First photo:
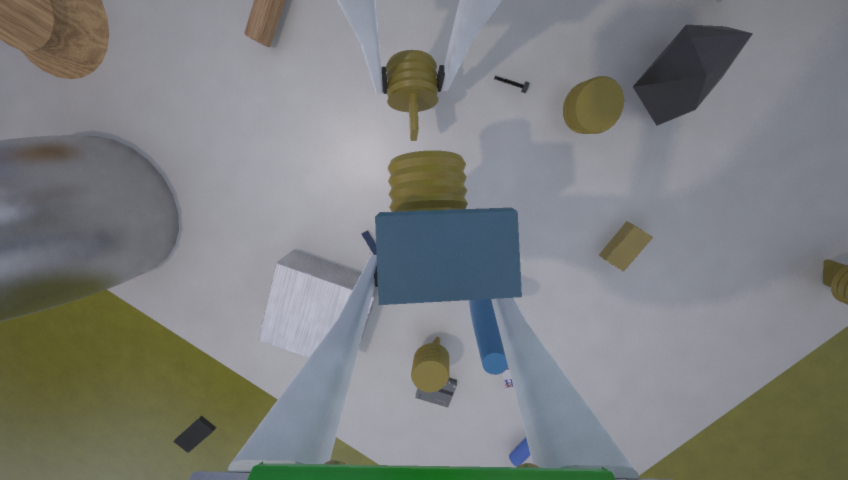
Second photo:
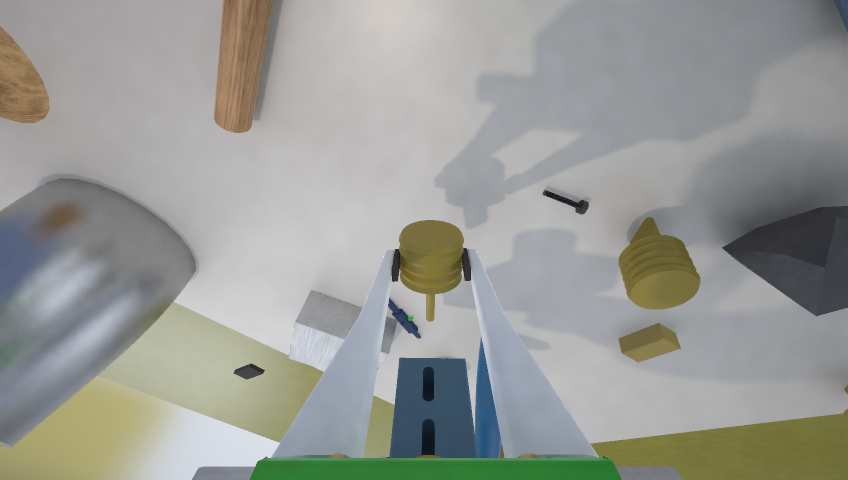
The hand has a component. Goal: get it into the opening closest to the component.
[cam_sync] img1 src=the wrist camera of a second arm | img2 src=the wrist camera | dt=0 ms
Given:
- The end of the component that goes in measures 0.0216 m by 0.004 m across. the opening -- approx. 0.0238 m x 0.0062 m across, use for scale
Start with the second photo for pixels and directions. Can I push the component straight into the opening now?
Yes. It's lined up and straight, so push it straight in.

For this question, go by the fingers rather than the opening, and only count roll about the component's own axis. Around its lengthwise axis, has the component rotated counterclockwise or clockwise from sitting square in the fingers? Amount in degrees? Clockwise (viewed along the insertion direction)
0°
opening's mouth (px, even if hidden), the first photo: (418, 229)
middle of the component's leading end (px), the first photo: (414, 135)
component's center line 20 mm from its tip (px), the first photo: (412, 100)
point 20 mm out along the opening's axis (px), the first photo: (416, 193)
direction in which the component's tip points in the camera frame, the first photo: [0.04, 1.00, -0.02]
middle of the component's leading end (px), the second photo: (430, 308)
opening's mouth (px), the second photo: (428, 383)
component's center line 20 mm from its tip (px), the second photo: (430, 273)
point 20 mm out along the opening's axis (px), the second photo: (428, 356)
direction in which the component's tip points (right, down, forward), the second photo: [-0.01, 0.89, 0.45]
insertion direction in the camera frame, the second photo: [-0.01, 0.89, 0.45]
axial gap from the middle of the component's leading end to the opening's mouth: 52.6 mm
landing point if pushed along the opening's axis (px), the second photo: (428, 384)
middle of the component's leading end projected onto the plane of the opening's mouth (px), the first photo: (418, 229)
